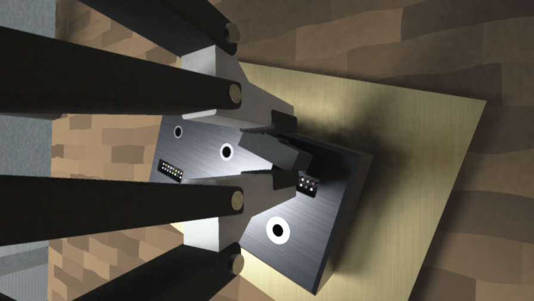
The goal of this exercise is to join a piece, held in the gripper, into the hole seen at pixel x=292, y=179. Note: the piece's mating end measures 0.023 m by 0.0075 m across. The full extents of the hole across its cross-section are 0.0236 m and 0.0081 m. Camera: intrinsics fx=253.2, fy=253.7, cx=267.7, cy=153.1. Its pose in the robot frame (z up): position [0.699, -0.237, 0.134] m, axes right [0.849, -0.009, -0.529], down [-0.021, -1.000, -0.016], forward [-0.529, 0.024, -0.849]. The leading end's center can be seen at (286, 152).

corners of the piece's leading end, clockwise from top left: (269, 134), (313, 155), (306, 172), (262, 150)
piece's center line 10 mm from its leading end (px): (276, 150)
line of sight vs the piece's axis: 24°
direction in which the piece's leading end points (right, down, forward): [0.47, 0.08, 0.88]
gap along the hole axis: 1.6 mm
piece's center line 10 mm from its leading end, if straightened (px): (275, 152)
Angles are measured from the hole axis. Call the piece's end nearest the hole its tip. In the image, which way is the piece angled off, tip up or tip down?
Tip down
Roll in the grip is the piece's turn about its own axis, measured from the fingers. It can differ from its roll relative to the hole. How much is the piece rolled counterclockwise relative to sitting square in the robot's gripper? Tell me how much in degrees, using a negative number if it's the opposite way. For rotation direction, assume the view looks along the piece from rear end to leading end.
-26
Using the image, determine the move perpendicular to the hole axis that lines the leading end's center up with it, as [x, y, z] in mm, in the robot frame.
[1.9, -11.6, 0.0]
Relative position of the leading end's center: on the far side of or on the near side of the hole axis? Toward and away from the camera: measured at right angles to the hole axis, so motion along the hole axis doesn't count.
far side
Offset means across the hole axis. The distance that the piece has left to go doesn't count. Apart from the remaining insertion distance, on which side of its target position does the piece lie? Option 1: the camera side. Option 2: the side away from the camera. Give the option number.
2
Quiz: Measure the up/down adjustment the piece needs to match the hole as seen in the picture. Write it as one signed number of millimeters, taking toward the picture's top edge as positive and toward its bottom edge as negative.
-11.7 mm
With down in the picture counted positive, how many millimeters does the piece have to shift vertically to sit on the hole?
11.7 mm
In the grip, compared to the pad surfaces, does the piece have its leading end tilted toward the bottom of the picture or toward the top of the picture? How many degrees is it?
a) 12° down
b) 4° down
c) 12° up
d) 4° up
b
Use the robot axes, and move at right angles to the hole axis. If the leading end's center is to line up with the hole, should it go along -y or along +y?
-y
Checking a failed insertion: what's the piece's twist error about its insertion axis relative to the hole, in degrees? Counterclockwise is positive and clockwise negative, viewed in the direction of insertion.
-6°
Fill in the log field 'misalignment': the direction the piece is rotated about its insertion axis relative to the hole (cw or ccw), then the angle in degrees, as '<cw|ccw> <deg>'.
cw 6
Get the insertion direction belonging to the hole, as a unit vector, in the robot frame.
[0.00, 0.00, -1.00]
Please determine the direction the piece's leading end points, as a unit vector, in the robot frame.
[-0.07, -0.06, -1.00]
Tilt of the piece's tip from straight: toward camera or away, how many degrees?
Away, 4°
